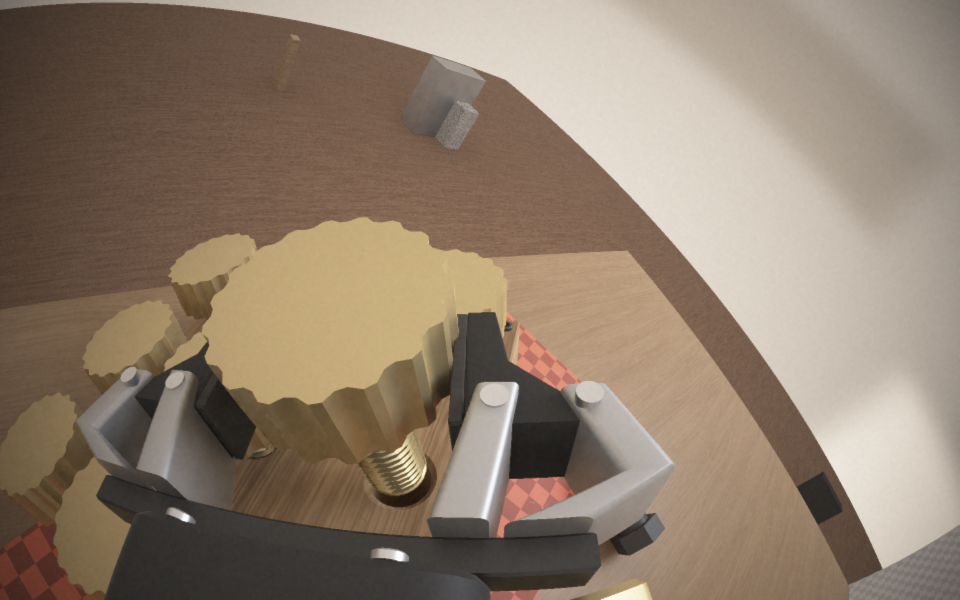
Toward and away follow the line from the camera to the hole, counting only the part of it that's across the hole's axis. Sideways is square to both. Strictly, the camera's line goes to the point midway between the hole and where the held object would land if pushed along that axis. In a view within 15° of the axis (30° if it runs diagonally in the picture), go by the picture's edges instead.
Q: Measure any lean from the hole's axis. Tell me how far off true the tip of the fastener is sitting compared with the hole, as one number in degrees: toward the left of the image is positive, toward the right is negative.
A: -3°
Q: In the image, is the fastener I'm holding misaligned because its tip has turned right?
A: Yes
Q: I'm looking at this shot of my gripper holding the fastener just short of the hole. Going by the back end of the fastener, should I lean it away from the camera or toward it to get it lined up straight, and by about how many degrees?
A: Away from the camera, 6°
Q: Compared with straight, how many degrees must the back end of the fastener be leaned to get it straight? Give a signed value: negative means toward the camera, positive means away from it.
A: +6°
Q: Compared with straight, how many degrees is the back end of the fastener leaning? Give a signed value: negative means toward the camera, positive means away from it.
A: -6°
